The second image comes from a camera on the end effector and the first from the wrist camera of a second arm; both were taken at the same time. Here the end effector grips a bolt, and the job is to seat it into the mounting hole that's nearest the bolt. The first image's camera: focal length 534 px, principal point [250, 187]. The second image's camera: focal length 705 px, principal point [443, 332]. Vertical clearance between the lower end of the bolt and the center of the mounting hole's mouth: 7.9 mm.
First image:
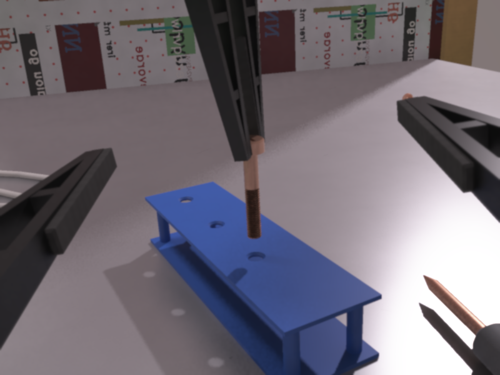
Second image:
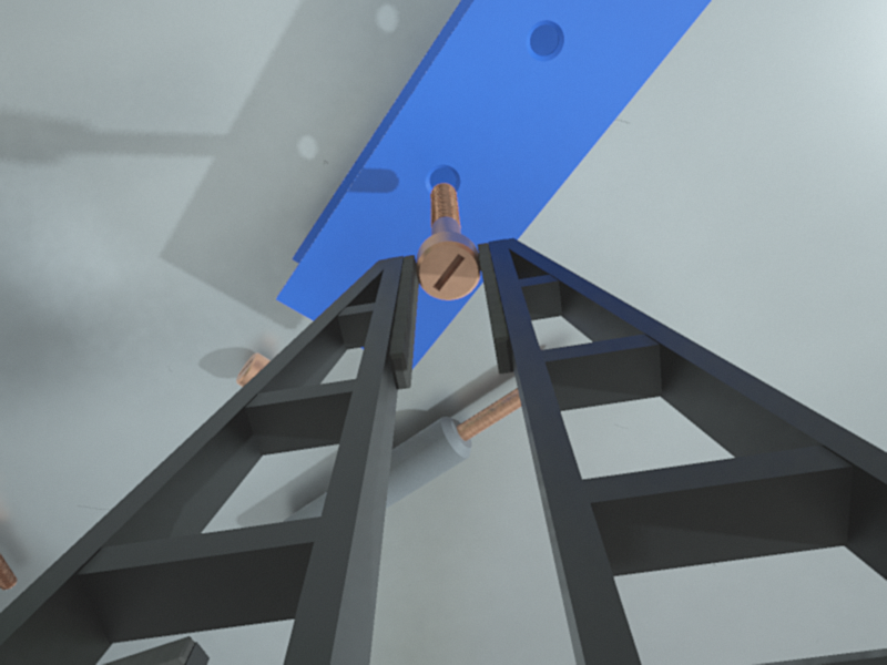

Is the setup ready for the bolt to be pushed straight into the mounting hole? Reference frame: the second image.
Yes. It's lined up and straight, so guide it straight in.
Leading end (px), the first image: [254, 236]
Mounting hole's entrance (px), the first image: [255, 256]
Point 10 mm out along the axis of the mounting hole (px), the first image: [254, 230]
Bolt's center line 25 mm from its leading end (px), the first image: [250, 166]
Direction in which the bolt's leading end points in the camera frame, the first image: [0.05, 0.93, 0.36]
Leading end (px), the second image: [443, 195]
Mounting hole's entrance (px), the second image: [442, 181]
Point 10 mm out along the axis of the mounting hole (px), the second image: [444, 198]
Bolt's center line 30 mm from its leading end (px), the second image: [447, 260]
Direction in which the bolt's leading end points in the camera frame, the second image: [-0.02, -0.50, 0.87]
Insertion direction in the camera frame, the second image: [-0.02, -0.50, 0.87]
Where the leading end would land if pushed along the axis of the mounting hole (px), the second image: [442, 182]
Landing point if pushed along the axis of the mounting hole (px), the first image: [255, 256]
